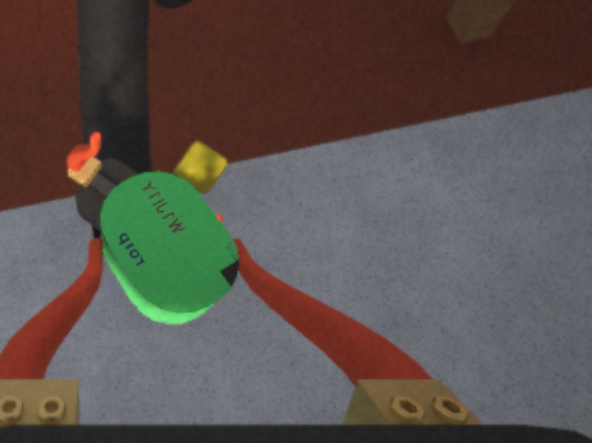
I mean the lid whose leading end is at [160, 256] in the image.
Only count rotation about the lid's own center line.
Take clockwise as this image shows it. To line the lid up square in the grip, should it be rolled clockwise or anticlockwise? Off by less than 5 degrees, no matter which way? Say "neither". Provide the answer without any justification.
clockwise
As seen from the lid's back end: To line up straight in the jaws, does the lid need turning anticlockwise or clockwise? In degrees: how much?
clockwise, 30 degrees
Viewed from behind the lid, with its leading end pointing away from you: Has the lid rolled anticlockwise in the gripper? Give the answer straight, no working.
yes
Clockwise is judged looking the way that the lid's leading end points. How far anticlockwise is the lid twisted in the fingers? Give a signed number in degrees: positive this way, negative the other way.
+30
